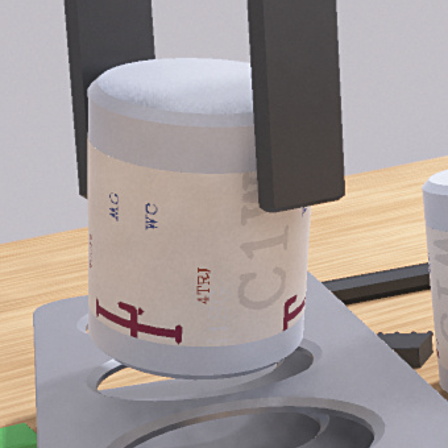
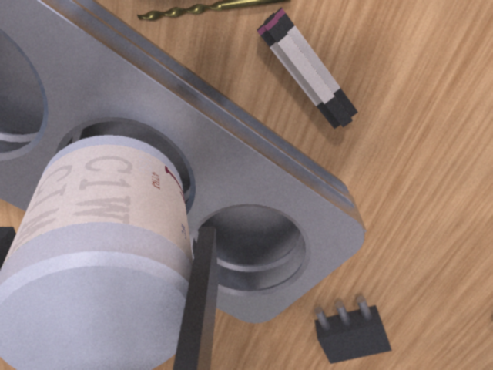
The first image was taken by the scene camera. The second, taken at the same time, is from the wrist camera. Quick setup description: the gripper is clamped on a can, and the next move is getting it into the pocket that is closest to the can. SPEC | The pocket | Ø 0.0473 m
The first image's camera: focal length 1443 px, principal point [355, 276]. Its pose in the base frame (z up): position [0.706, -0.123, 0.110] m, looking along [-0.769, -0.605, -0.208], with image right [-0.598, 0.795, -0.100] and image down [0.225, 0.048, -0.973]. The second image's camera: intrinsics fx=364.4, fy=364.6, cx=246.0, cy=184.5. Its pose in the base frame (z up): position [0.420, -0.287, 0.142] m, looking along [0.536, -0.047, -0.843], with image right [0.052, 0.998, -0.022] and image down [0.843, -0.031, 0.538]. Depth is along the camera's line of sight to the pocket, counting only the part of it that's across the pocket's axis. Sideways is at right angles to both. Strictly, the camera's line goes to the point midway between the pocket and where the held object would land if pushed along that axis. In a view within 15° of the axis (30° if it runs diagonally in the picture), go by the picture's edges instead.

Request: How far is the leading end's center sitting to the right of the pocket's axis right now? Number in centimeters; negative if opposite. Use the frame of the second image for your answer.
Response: -0.1
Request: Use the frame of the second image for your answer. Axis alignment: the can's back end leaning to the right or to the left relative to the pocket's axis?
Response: Right
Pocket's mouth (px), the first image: [204, 364]
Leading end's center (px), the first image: [196, 335]
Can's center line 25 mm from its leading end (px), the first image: [199, 228]
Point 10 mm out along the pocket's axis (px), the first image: [199, 319]
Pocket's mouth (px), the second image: [125, 183]
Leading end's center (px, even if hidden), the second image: [115, 192]
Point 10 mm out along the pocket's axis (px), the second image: [116, 198]
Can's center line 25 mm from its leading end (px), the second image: [110, 240]
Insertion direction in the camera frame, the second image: [0.02, -0.54, 0.84]
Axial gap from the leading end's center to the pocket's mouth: 0.6 cm
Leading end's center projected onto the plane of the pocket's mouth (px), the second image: [121, 182]
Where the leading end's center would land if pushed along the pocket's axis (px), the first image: [200, 363]
